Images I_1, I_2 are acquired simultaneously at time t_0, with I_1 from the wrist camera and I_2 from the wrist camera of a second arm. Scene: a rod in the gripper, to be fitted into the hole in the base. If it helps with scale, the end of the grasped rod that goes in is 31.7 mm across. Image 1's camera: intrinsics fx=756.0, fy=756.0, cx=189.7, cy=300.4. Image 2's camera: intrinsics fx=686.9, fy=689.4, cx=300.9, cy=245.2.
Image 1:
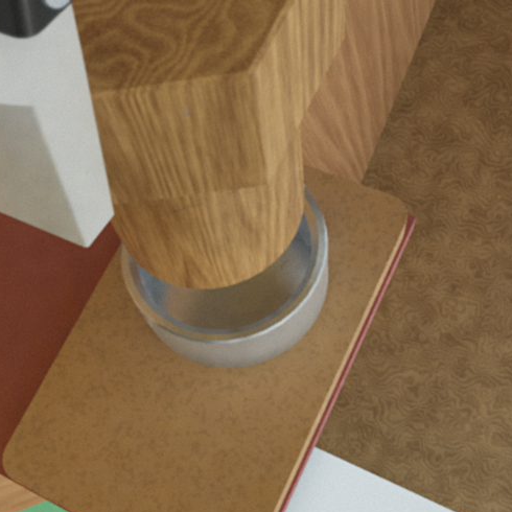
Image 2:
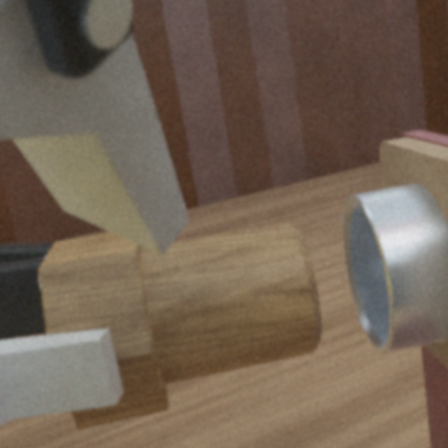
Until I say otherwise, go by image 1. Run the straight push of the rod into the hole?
Yes. It's lined up and straight, so guide it straight in.
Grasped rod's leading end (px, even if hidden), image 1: (210, 206)
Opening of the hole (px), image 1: (221, 243)
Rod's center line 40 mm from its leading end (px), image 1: (162, 48)
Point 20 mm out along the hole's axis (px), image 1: (204, 190)
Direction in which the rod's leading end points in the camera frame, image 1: [0.17, 0.36, 0.92]
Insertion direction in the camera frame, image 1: [0.17, 0.36, 0.92]
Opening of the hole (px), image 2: (364, 274)
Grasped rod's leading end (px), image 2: (306, 286)
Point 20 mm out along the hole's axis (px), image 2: (284, 290)
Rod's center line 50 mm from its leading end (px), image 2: (93, 327)
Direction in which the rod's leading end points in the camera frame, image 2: [0.97, -0.18, 0.16]
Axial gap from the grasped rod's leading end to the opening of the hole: 14.4 mm
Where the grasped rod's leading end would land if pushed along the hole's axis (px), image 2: (364, 274)
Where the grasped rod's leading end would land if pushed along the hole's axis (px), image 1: (221, 243)
